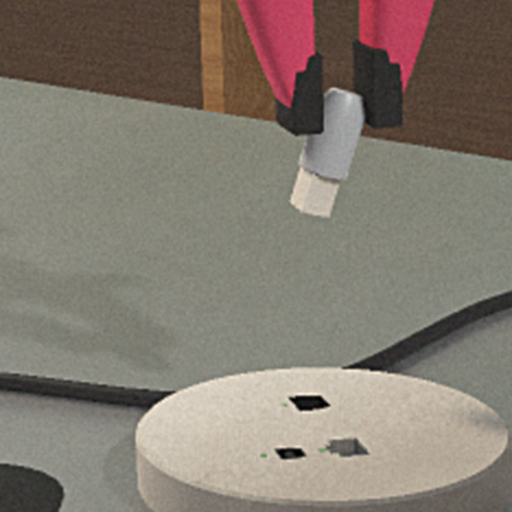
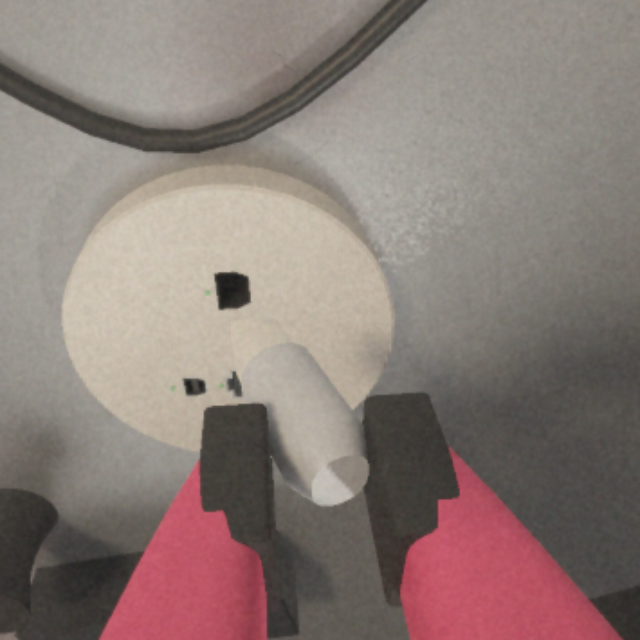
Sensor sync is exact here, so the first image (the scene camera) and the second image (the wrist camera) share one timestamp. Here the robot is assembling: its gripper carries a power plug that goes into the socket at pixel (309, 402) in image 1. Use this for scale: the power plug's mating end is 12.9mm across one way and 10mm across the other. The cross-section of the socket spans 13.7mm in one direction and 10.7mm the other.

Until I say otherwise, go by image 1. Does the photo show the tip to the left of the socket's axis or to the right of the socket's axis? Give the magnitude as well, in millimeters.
right, 1.5 mm
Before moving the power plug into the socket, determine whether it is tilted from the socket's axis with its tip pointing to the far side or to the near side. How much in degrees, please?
near side, 6.3°
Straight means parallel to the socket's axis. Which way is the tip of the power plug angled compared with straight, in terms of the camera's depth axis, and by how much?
Toward the camera, 6.3°
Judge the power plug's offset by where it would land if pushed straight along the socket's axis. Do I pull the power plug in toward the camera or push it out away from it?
Pull it in toward the camera, 23.1 mm.
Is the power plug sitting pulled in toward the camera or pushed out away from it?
Pushed out away from the camera, 23.1 mm.
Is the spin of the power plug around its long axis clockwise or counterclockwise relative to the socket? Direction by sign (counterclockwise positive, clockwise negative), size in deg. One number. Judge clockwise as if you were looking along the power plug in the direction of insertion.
0.7
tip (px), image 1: (310, 210)
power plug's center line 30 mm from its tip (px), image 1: (337, 122)
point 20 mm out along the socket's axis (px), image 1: (308, 342)
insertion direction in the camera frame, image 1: [0.07, 0.97, 0.21]
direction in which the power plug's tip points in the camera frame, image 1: [-0.26, 0.95, 0.17]
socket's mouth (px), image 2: (233, 290)
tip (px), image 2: (254, 342)
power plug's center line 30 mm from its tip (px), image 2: (314, 438)
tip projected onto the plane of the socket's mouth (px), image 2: (253, 224)
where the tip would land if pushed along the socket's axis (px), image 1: (314, 377)
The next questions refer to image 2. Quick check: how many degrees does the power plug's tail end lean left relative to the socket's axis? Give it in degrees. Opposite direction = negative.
-18.8
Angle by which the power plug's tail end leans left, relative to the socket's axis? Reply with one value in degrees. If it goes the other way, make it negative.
-18.8
